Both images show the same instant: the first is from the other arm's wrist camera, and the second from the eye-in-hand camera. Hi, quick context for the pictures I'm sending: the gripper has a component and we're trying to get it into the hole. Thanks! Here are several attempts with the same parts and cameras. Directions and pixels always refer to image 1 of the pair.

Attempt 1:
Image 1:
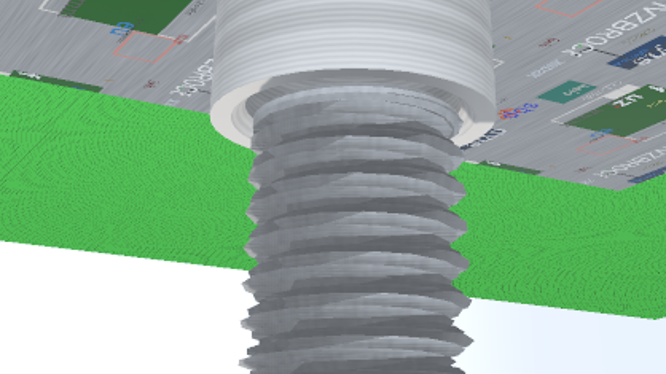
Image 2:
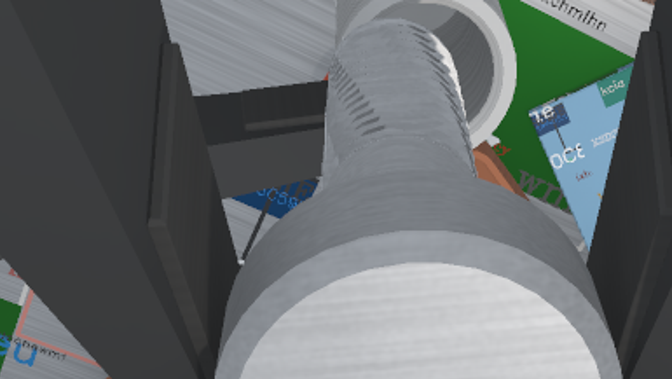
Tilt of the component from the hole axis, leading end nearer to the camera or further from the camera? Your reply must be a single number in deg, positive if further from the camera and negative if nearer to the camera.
0
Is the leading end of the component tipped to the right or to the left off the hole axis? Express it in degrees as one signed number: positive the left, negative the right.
0

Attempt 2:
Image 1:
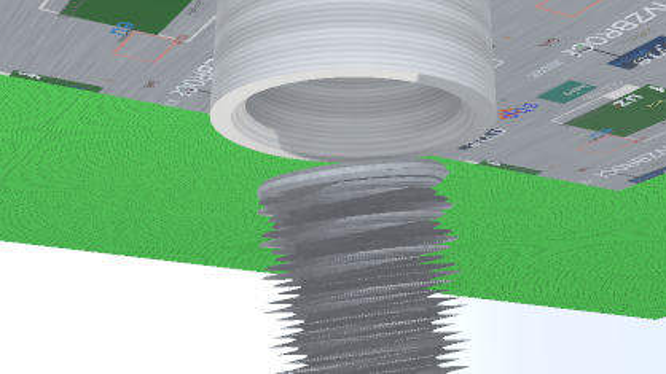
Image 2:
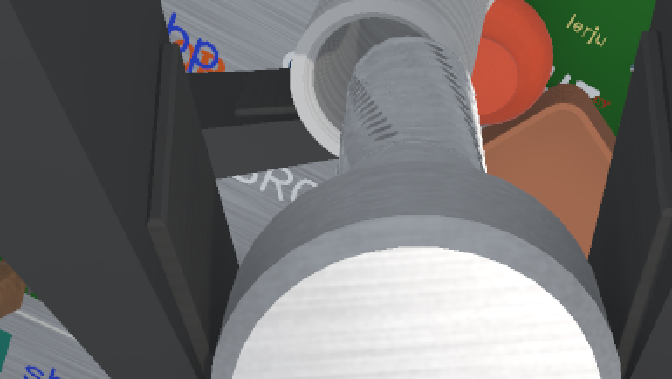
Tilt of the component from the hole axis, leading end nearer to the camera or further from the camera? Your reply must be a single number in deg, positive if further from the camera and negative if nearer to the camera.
-8
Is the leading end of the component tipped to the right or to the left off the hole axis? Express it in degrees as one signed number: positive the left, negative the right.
6

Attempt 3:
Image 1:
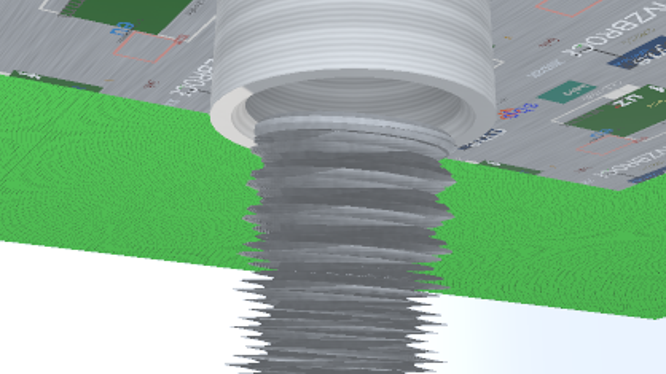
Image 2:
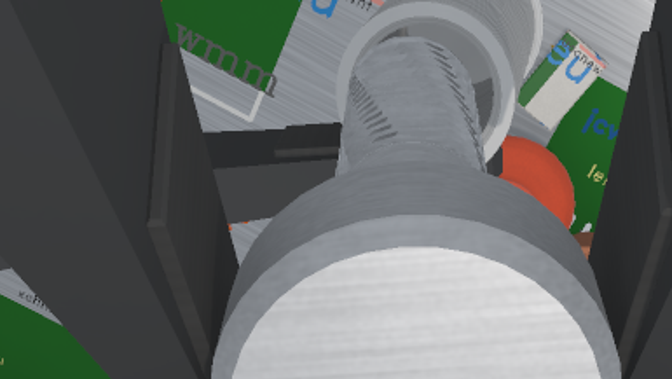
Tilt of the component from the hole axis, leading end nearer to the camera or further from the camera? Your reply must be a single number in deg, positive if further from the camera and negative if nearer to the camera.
-8
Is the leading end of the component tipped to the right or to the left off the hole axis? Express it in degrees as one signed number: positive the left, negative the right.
-5
